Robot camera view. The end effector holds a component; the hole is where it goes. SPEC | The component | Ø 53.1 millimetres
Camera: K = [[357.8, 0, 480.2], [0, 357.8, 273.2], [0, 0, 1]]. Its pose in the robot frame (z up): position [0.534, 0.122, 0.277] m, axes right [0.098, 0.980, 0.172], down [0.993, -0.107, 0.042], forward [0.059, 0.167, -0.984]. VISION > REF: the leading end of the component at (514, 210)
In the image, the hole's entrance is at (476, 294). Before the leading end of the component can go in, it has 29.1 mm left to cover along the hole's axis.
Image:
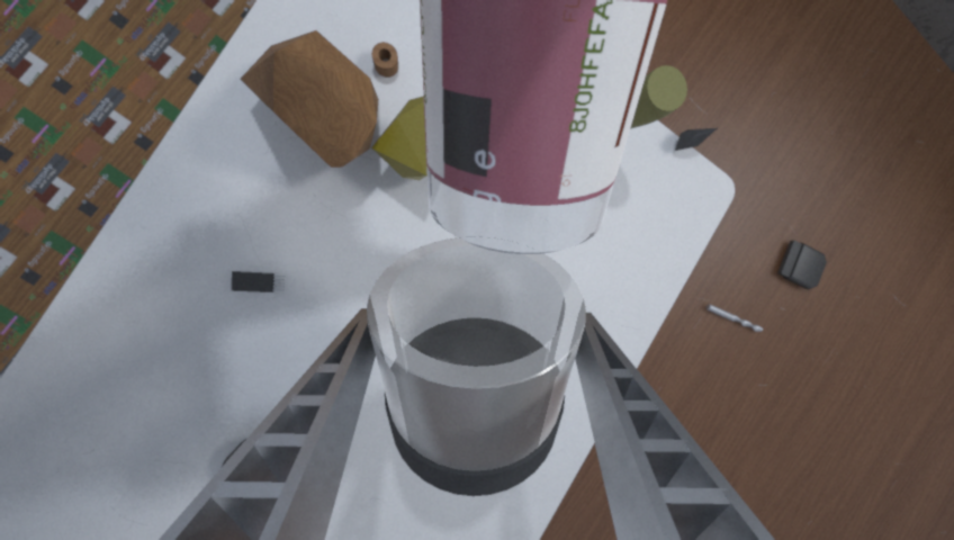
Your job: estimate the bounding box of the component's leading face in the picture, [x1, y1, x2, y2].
[435, 178, 593, 254]
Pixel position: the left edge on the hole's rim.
(390, 289)
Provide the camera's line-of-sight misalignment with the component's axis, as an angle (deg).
63
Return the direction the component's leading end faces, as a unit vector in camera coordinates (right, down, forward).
[-0.05, 0.79, 0.61]
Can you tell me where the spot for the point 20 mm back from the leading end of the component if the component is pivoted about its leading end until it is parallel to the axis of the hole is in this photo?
(520, 146)
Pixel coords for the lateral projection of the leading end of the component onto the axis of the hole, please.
(478, 221)
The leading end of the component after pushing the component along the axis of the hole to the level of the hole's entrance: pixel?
(507, 281)
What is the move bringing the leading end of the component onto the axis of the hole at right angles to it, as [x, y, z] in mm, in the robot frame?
[2.9, -12.5, 4.0]
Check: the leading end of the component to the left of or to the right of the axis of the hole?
right
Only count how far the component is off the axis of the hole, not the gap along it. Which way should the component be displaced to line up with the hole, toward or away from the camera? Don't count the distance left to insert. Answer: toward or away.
toward
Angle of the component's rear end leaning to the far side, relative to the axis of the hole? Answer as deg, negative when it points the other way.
1
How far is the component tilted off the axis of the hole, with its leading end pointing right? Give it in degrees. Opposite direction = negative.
-2
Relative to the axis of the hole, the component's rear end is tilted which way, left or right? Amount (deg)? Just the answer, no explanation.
2° right
